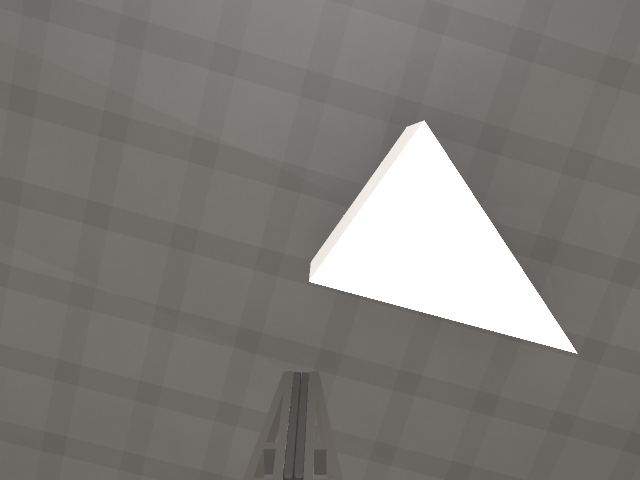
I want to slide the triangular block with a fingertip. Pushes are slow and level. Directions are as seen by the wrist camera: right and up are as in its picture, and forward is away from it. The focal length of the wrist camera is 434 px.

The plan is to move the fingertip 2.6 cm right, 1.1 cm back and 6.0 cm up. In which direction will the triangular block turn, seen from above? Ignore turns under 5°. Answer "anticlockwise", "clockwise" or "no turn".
clockwise

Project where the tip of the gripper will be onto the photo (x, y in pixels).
(398, 167)

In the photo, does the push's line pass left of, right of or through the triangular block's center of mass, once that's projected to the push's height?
Left of it

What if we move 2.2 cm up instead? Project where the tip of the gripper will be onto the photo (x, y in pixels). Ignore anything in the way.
(301, 304)

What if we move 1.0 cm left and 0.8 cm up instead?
(265, 353)

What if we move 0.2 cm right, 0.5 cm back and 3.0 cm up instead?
(308, 277)

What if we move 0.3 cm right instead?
(312, 380)
